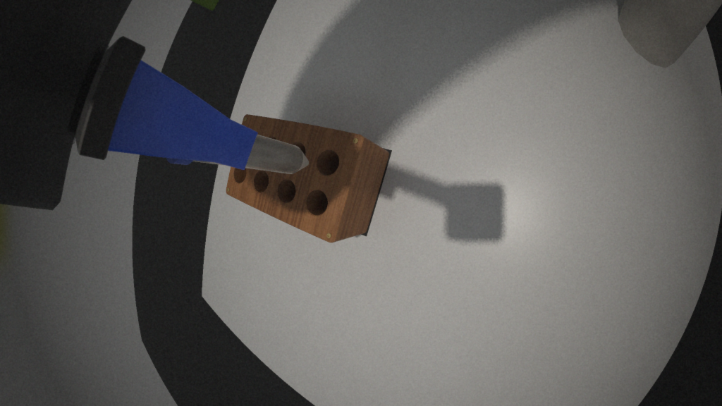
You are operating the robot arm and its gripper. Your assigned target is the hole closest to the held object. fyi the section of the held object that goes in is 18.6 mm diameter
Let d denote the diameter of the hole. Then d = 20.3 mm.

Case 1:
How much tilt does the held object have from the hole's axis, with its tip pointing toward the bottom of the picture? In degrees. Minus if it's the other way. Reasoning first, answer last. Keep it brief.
Tip at (306, 162)
30 mm back along its center line: (277, 156)
If it were straight, that would be at (277, 156)
The difference has a component of 0.0 px toward the top of the picture
At about 1.69 px/mm, that's 0.0 / 1.69 = 0.0 mm
Its rear end leans asin(0.0 / 30) = 0° that way
So: 0
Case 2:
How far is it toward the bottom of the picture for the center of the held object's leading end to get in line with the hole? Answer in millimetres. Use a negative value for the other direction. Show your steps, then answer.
Tip at (306, 162), hole at (327, 162)
Gap along the axis ≈ 26.8 mm
Pushed straight in, it lands at (325, 167)
Its miss has a component of 5.0 px toward the bottom of the picture
Scale that way ≈ 1.28 px/mm
Offset = 5.0 / 1.28 = 3.9 mm
So: -3.9
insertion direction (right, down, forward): [0.39, -0.01, 0.92]
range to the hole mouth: 20.2 cm
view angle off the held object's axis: 36°
